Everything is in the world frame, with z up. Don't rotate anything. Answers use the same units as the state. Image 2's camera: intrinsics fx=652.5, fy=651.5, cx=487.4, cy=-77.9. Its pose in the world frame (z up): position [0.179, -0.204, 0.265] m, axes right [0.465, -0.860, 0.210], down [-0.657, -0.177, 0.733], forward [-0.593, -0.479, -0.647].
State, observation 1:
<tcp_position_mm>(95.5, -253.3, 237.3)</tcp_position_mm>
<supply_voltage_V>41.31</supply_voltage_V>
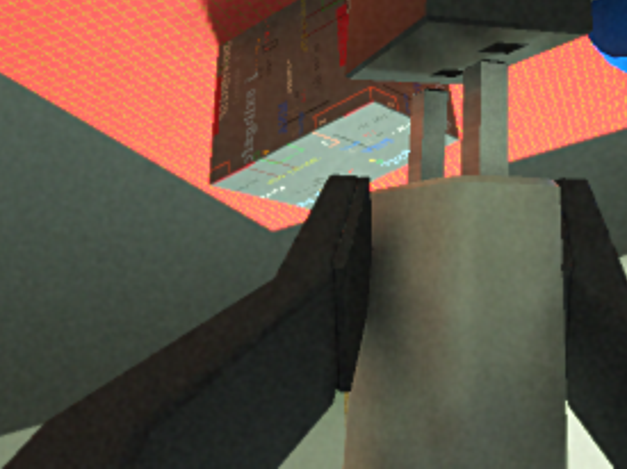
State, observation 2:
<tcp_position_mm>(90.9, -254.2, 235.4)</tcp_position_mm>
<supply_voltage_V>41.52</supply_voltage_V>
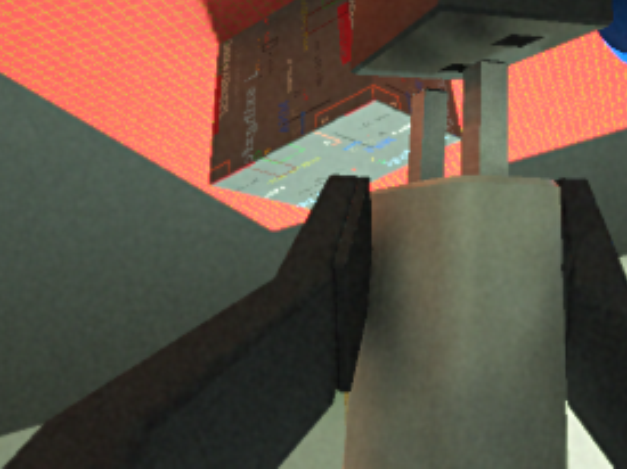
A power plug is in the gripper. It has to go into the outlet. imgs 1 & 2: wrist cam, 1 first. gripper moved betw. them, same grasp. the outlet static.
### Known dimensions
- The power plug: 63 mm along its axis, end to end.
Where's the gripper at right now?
(90.9, -254.2, 235.4)
